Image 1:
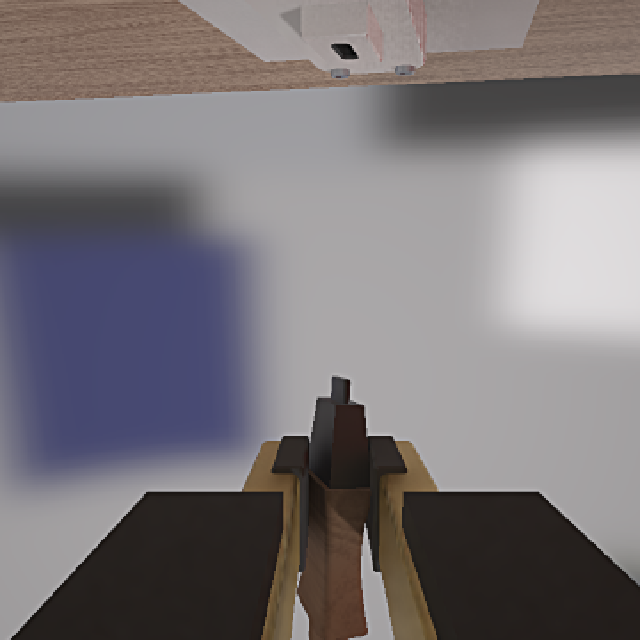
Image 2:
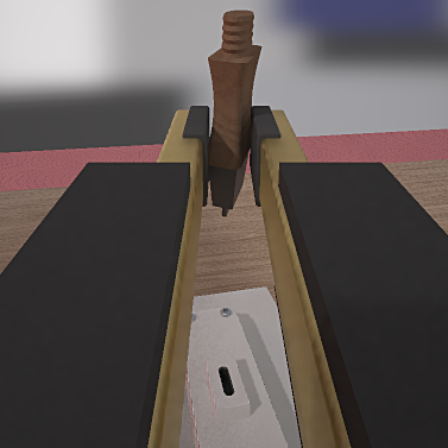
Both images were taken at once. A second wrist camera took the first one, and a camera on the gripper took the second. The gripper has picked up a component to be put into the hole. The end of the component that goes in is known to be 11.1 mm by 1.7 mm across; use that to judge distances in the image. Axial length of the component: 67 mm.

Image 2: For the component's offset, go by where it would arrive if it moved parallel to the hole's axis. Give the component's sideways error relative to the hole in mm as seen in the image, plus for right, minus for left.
+0.8 mm

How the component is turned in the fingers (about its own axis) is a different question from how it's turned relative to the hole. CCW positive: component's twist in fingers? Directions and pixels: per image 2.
-15°

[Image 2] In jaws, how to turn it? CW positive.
-15°

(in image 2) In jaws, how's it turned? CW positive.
+15°

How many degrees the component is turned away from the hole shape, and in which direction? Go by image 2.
27° clockwise

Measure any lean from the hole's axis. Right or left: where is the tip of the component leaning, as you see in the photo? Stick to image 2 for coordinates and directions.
left

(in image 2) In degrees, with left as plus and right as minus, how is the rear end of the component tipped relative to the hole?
-3°

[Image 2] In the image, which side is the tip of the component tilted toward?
Left

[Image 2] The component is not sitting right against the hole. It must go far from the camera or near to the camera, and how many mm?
Far from the camera, by 1.5 mm.

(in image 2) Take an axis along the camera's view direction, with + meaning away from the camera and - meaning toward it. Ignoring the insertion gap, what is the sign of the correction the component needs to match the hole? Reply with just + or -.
+

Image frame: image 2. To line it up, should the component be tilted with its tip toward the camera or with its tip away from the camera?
Tilt it 12° with its tip toward the camera.
